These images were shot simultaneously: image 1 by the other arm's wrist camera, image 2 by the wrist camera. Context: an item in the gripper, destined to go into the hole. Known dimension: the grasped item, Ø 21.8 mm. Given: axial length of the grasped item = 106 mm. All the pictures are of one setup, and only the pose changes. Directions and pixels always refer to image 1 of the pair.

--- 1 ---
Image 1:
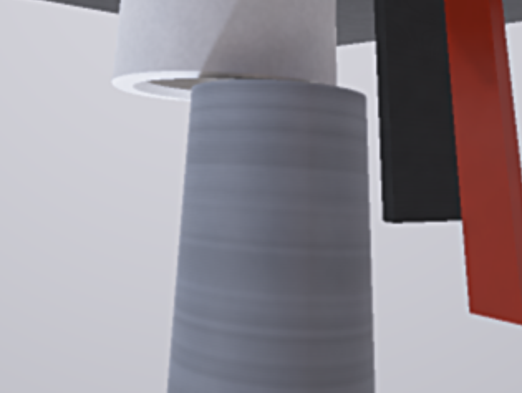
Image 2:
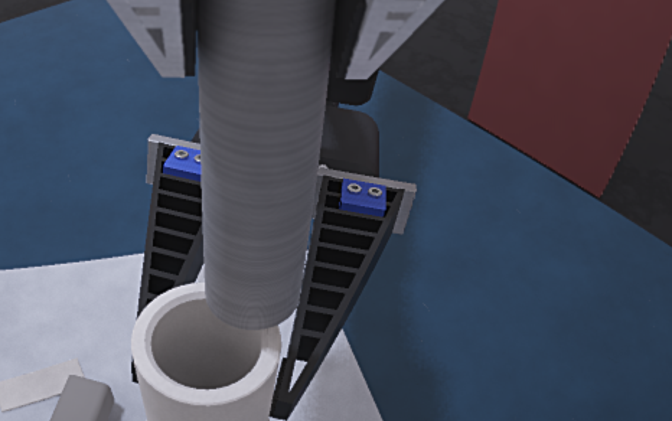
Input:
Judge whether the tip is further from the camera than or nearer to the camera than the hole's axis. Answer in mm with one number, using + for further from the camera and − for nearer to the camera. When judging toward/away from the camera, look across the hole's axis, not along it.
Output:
-14
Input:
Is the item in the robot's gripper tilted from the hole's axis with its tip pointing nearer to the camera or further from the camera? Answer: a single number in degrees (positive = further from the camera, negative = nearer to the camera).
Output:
1
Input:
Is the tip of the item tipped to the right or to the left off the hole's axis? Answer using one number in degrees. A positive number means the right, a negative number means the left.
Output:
1
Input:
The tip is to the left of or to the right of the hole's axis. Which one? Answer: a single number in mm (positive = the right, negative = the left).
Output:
7
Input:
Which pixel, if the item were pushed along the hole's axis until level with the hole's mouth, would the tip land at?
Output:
x=278, y=80

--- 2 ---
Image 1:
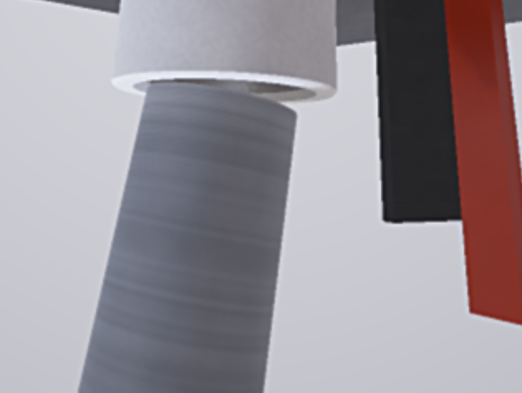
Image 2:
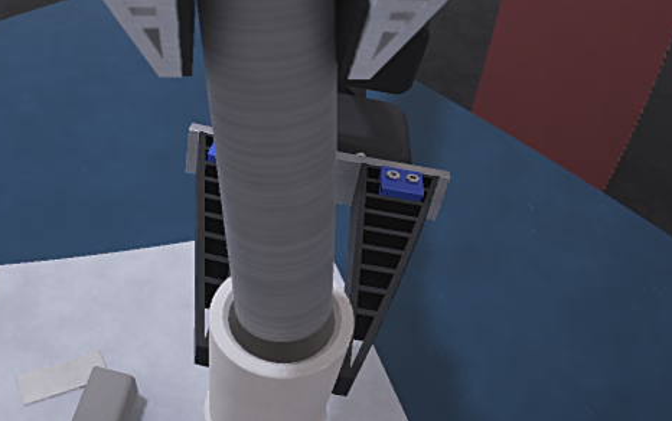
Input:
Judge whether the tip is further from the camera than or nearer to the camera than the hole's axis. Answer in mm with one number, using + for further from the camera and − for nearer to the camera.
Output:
-2
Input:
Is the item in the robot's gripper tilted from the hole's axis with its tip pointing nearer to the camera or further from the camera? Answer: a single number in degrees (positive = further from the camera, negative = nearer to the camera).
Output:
3
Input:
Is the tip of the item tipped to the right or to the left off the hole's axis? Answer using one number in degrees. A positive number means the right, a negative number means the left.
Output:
8
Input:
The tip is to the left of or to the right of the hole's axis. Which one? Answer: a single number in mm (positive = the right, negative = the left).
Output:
0
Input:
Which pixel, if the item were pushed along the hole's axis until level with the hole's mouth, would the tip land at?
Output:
x=222, y=90

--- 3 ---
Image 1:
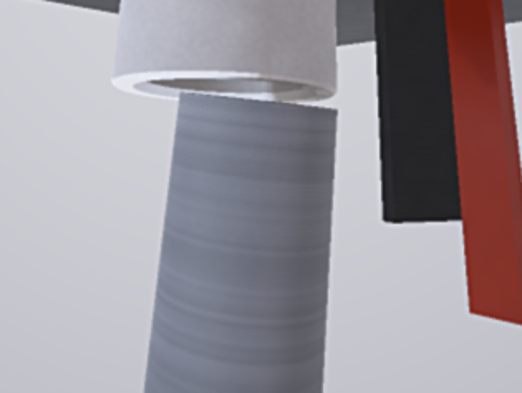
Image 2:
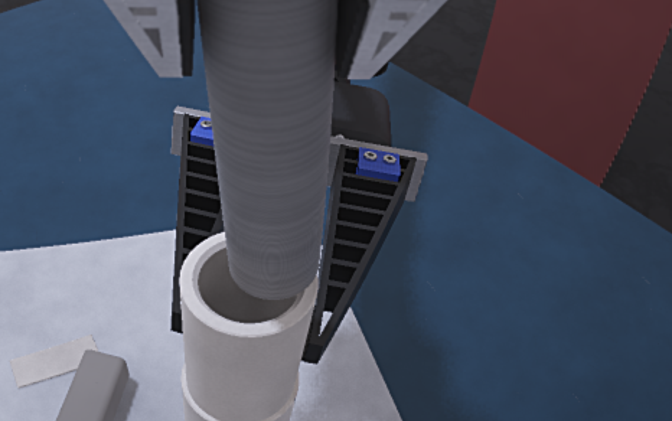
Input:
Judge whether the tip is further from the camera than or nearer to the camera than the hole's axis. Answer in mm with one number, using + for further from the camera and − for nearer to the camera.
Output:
-5
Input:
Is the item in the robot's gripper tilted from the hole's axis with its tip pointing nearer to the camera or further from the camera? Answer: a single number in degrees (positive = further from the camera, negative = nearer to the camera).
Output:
-7
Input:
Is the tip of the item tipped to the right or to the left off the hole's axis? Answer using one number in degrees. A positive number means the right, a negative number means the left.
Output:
4
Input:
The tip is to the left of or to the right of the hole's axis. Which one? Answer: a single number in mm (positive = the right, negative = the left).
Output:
5
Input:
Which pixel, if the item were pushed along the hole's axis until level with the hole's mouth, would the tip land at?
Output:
x=258, y=88
